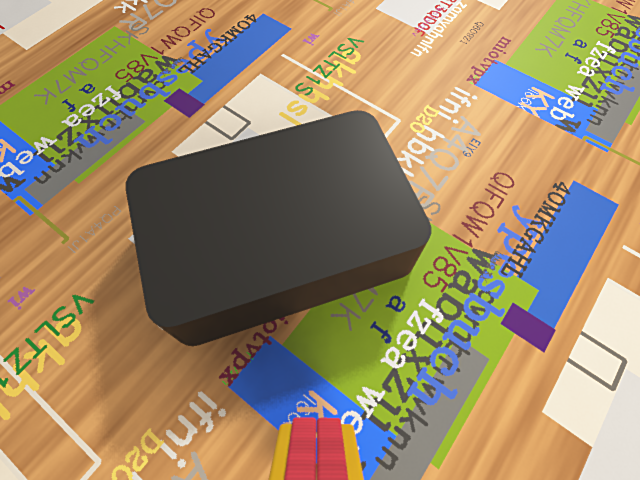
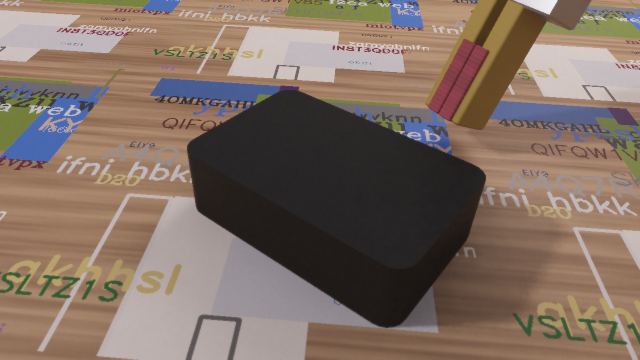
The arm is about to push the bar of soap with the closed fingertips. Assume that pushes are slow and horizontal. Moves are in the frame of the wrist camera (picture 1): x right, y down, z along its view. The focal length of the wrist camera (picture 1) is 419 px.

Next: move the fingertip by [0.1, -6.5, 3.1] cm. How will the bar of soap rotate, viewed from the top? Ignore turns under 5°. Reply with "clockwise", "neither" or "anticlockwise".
anticlockwise

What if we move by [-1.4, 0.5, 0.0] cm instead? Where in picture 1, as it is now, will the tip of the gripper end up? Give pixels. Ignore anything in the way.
[265, 476]

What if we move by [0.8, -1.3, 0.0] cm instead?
[346, 414]

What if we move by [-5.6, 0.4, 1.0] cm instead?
[130, 453]

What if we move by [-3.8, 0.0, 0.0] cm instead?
[177, 459]

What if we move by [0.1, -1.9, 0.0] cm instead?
[318, 392]

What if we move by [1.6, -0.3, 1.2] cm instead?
[370, 429]
